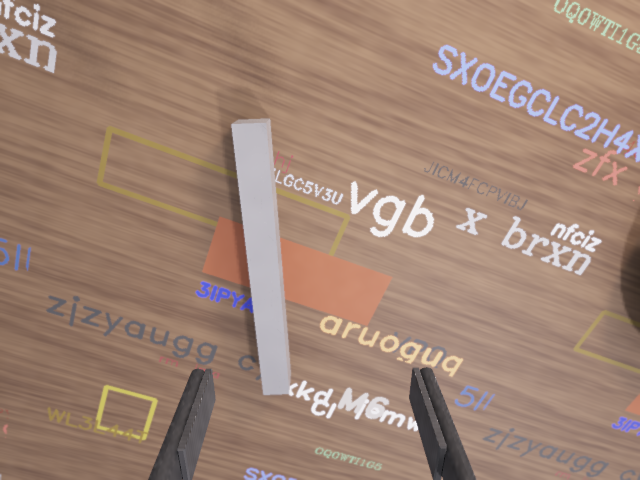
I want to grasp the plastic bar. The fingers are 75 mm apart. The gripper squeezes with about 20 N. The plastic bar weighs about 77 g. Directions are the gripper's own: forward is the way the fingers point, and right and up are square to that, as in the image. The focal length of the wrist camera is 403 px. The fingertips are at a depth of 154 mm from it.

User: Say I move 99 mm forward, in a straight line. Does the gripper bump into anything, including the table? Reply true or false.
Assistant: false

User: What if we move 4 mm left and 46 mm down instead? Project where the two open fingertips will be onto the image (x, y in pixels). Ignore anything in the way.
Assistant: [214, 468] and [390, 466]

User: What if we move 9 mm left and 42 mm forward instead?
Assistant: [215, 320] and [372, 320]

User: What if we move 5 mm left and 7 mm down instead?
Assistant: [204, 398] and [396, 396]

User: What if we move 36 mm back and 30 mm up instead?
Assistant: [173, 393] and [450, 391]

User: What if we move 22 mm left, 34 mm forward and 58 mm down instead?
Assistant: [196, 425] and [342, 423]

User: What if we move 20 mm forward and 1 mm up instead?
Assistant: [224, 348] and [400, 347]

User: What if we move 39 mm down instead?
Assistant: [223, 457] and [401, 455]

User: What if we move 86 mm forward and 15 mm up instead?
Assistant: [245, 253] and [378, 253]
